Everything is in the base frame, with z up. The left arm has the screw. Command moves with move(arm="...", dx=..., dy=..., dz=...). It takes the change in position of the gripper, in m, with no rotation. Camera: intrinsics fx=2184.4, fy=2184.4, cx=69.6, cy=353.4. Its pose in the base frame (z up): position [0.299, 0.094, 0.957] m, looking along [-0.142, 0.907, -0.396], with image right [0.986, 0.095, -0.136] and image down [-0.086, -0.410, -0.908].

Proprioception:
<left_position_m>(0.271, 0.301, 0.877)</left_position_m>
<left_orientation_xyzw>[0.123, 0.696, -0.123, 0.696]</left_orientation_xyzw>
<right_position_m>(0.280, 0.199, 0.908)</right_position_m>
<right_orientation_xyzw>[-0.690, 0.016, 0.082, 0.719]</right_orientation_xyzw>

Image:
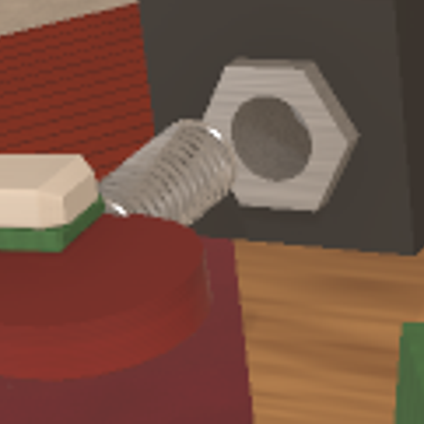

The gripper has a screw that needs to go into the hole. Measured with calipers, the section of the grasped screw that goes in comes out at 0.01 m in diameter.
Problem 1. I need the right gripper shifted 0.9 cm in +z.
move(arm="right", dx=0.000, dy=0.000, dz=0.009)

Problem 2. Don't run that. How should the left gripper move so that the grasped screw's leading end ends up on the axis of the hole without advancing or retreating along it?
move(arm="left", dx=0.003, dy=-0.001, dz=-0.001)
